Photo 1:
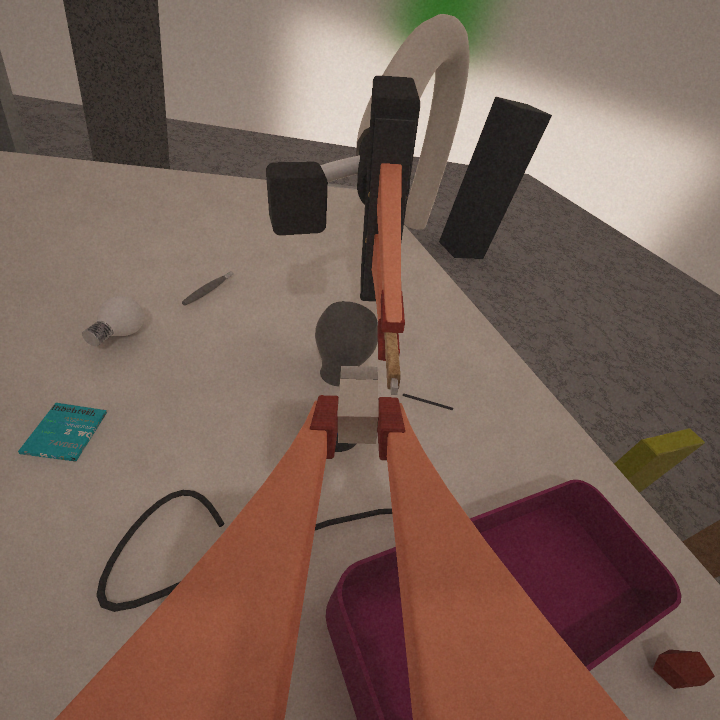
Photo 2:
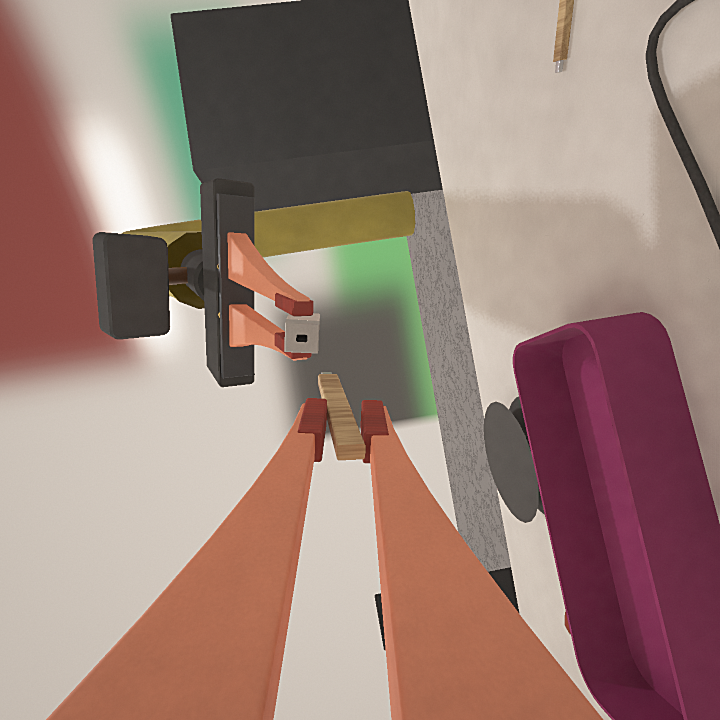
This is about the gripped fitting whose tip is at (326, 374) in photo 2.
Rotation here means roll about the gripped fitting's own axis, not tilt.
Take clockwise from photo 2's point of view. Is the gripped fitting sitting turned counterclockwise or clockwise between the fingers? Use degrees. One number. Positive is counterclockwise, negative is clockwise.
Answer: -1
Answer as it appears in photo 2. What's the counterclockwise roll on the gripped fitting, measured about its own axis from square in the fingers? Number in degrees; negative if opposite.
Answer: -1
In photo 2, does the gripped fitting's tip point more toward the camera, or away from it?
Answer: away
